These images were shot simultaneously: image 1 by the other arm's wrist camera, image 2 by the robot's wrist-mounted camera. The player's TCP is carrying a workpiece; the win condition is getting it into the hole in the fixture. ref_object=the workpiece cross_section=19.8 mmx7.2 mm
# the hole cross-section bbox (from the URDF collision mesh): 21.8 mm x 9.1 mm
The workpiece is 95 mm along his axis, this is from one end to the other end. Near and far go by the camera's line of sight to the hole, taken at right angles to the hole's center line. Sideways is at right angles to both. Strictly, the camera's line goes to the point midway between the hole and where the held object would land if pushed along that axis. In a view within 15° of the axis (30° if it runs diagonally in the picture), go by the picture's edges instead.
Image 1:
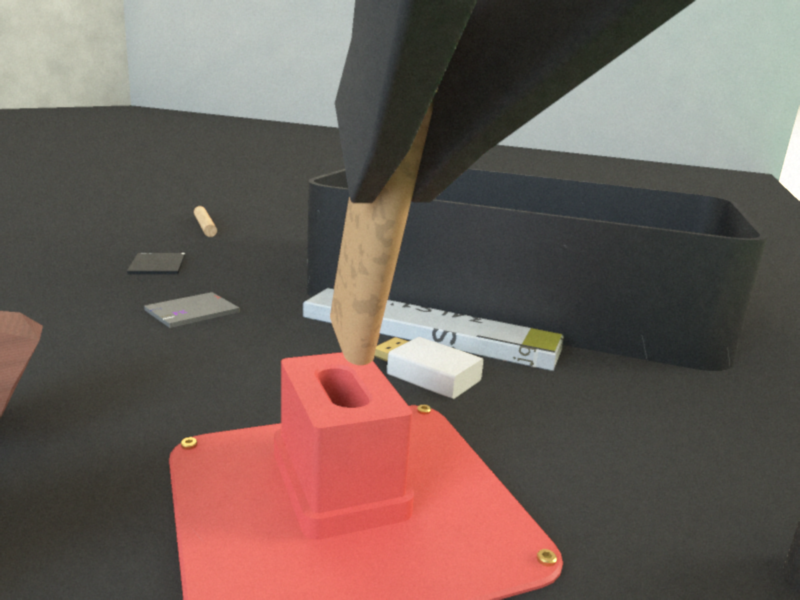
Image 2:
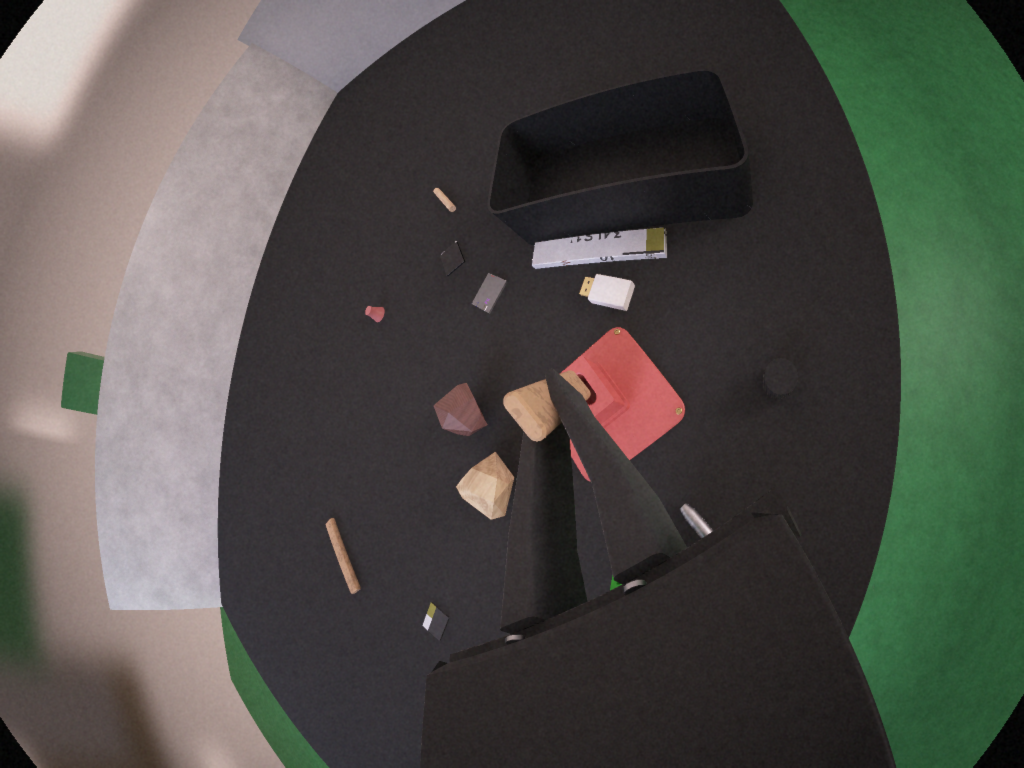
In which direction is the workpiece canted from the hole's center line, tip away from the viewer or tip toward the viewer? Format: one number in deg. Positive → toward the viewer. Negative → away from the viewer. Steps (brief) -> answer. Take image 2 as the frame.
Tip at (577,384)
50 mm back along its center line: (556,397)
If it were straight, that would be at (534,366)
The difference has a component of 29.2 px toward the viewer
At about 1.88 px/mm, that's 29.2 / 1.88 = 15.5 mm
Its tail end leans asin(15.5 / 50) = 18° that way, so its tip points away from the viewer
Answer: -18
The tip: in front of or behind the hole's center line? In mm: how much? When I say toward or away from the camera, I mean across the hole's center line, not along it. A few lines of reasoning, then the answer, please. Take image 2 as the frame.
Image 2: tip at (577,384), hole at (583,389)
Image 1: tip at (350,338), hole at (342,384)
Let g be the gap along the axis, d the offset away from image 2's camera, and s the offset downward in image 2
s ≈ -0.9 mm
In image 2 it looks 4.1 mm out along the axis: 0.42 g + 0.91 d = 4.1
In image 1 it looks 10.9 mm out along the axis: 0.89 g + 0.31 d - 0.34 s = 10.9
Solving: g = 12.3 mm, d = -1.2 mm
Answer: 1.2 mm in front
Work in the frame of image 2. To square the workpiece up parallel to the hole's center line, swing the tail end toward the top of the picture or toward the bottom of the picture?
Up
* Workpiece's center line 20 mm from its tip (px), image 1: (363,273)
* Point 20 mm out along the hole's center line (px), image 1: (345,308)
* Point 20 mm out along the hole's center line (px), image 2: (569,383)
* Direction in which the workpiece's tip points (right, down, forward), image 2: [0.37, -0.12, 0.92]
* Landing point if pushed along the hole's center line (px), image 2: (585,388)
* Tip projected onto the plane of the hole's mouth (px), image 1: (348,385)
